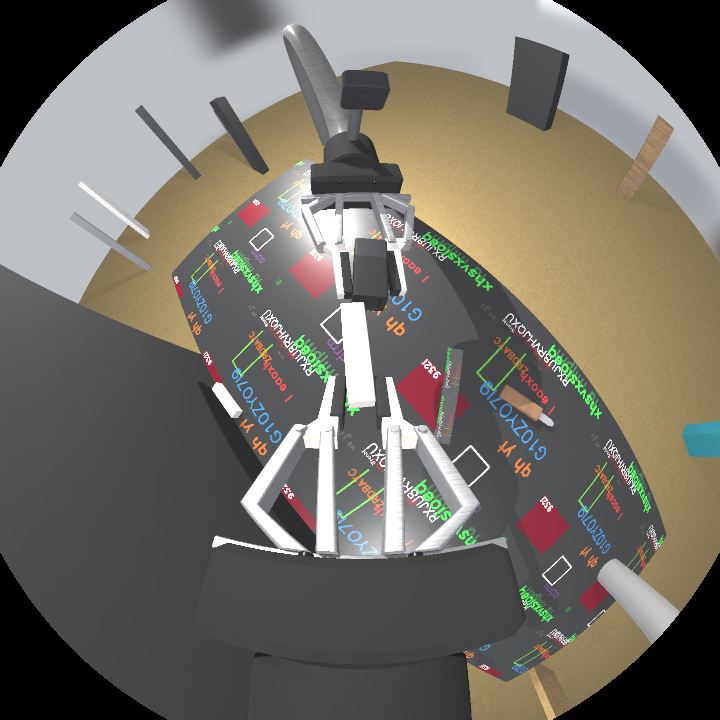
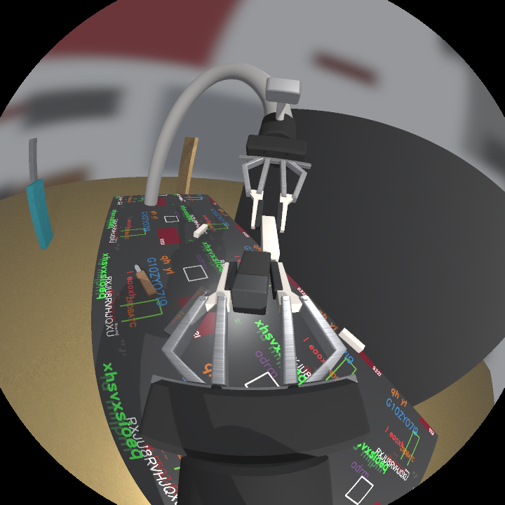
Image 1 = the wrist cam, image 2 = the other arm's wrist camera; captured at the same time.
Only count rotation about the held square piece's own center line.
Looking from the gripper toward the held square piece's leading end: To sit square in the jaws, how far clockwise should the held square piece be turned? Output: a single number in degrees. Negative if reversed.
1
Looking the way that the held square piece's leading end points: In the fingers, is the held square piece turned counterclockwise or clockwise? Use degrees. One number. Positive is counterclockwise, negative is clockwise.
1
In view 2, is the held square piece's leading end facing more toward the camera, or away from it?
toward
